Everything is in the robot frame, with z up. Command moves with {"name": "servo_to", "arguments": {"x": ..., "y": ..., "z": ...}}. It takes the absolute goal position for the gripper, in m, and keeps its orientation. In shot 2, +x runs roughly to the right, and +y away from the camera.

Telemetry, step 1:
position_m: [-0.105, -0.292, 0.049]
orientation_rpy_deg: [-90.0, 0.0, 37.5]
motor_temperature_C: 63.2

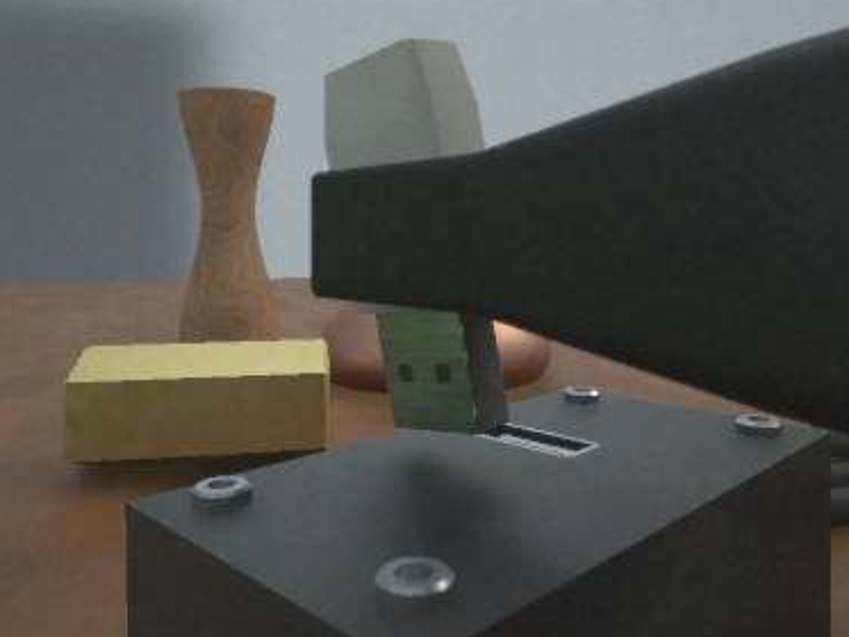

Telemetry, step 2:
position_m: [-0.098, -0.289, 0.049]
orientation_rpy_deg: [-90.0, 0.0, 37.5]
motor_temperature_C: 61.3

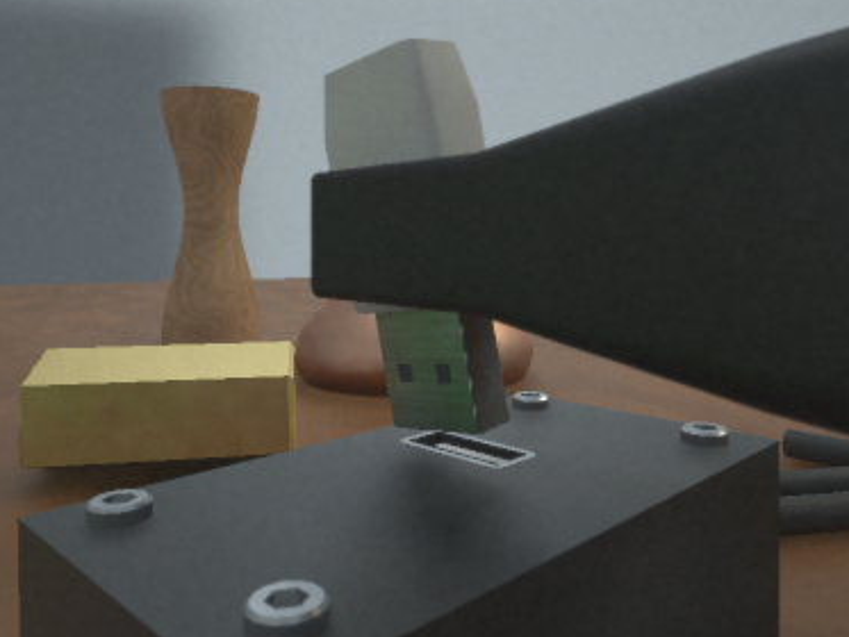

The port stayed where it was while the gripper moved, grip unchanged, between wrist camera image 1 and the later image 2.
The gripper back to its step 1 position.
{"name": "servo_to", "arguments": {"x": -0.105, "y": -0.292, "z": 0.049}}
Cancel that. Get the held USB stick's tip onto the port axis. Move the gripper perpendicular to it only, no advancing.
{"name": "servo_to", "arguments": {"x": -0.096, "y": -0.287, "z": 0.049}}
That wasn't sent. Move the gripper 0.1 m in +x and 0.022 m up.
{"name": "servo_to", "arguments": {"x": 0.002, "y": -0.289, "z": 0.071}}
